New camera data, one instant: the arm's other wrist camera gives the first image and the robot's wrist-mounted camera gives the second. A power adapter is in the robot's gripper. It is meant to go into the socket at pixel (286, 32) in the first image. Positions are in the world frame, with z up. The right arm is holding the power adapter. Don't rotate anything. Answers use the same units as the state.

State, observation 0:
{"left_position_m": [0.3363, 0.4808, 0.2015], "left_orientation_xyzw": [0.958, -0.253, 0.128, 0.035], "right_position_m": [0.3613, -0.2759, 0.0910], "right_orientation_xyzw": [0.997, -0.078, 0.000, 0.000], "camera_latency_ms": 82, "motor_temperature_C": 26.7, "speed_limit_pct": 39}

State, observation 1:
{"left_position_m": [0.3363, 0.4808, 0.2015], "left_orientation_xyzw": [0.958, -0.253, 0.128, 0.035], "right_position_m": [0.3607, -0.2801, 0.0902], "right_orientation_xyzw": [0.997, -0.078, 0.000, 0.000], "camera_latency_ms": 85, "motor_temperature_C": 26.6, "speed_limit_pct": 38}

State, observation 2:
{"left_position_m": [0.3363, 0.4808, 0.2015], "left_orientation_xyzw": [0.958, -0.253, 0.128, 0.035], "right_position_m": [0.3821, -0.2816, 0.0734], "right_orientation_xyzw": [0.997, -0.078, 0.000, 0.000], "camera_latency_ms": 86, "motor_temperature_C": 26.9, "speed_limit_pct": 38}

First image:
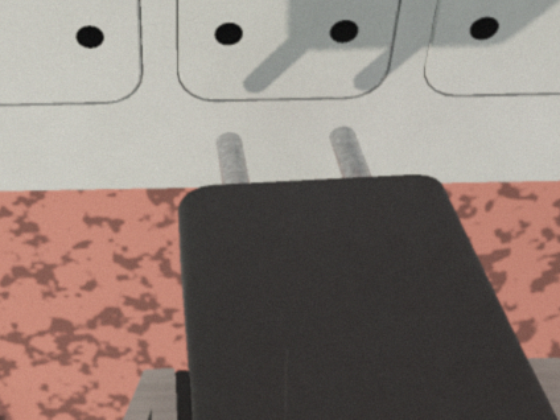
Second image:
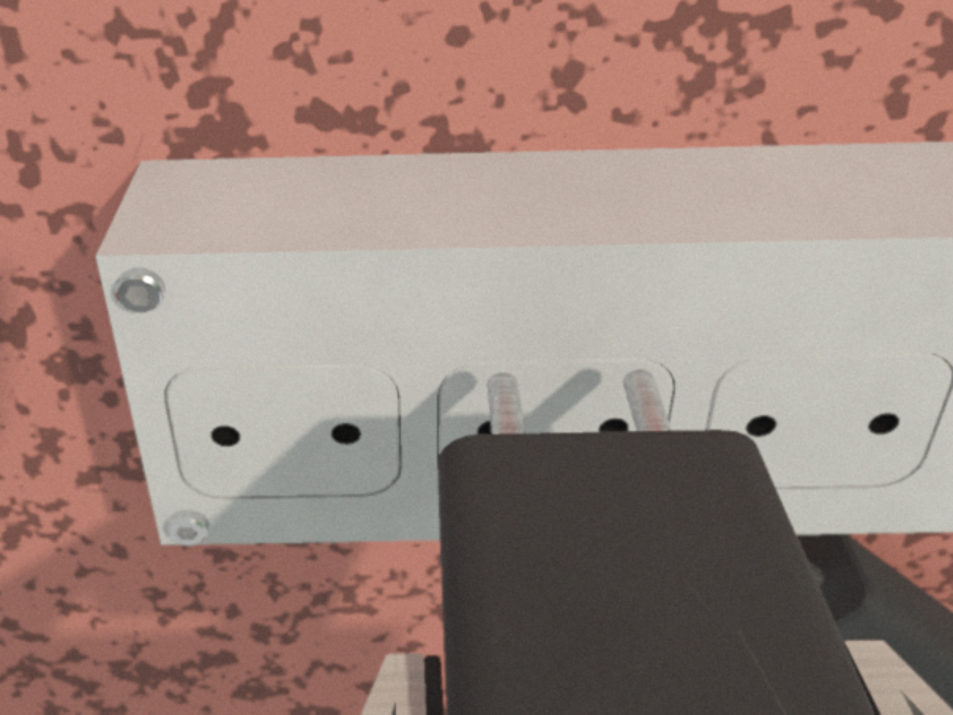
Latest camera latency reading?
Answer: 86 ms
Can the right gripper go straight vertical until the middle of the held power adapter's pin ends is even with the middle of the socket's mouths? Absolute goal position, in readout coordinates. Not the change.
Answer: [0.3821, -0.2816, 0.0669]
